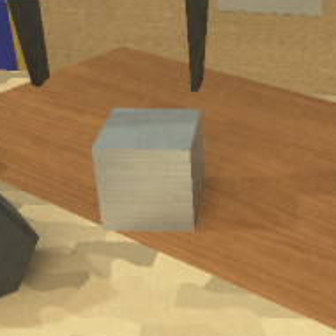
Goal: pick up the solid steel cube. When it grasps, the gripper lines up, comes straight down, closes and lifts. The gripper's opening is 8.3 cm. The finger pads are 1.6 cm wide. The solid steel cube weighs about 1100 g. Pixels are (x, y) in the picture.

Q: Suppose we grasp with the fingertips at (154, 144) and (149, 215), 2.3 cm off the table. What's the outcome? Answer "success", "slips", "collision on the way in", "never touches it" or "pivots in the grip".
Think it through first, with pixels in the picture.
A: Way in: clear.
The fingers overlap it by 3.0 cm from their tips.
Width at the pads: 5.4 cm
Once gripped, the pads press on it about 5° from head-on.
Weight: about 1100 g
Center of mass: (152, 168), 0.1 cm horizontally from the middle of where it's gripped
The pads can hold that.
Answer: success
